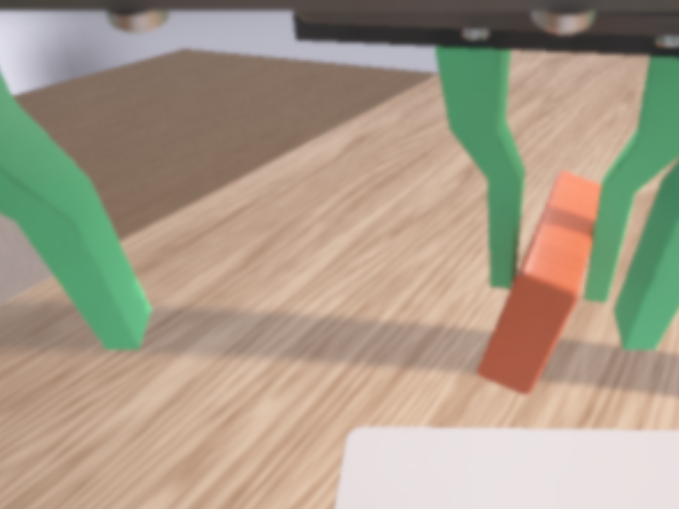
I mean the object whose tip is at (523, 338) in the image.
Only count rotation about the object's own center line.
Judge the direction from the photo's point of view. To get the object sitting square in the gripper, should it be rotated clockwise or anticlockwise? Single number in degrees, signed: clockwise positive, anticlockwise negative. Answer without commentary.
-16
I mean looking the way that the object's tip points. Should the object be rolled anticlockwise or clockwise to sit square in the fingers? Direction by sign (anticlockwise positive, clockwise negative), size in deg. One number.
-16
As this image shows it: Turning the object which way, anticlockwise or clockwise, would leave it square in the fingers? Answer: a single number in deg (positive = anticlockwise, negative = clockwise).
16
